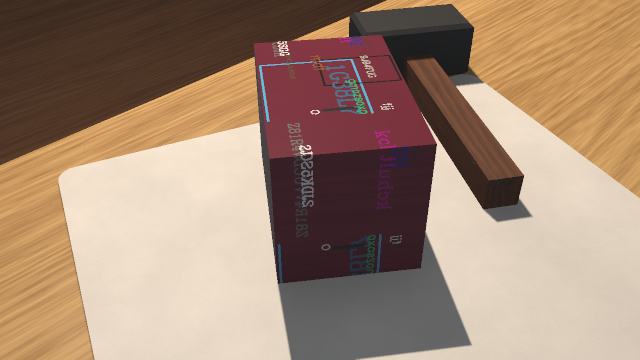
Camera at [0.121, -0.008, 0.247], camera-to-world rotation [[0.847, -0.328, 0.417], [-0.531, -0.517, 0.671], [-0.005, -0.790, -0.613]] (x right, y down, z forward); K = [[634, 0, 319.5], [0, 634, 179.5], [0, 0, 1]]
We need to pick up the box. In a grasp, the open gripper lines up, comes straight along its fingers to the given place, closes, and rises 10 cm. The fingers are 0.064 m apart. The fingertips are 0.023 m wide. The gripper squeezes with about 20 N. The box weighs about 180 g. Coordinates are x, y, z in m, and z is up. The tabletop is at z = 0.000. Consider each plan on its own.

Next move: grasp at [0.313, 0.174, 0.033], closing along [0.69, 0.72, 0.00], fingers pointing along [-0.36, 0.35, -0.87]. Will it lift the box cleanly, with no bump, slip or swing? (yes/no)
no

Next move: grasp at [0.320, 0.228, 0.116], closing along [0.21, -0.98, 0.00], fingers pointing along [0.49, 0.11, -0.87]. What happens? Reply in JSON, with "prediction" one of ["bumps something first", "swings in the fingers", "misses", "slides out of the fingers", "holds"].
{"prediction": "misses"}

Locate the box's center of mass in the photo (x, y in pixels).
[333, 150]
